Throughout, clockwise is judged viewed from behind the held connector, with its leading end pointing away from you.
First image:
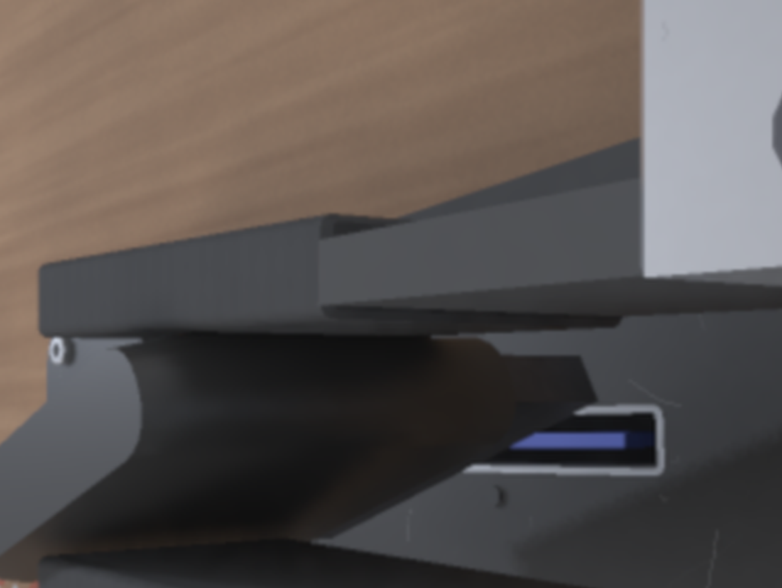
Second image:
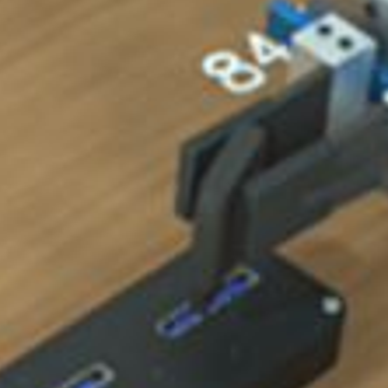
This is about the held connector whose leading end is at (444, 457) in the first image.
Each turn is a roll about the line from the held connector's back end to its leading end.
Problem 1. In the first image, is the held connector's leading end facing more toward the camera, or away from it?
away
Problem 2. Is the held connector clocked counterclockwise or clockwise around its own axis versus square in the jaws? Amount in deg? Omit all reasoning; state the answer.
counterclockwise, 25°
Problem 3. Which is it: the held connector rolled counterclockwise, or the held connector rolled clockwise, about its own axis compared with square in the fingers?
counterclockwise
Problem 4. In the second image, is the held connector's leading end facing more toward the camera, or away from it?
away
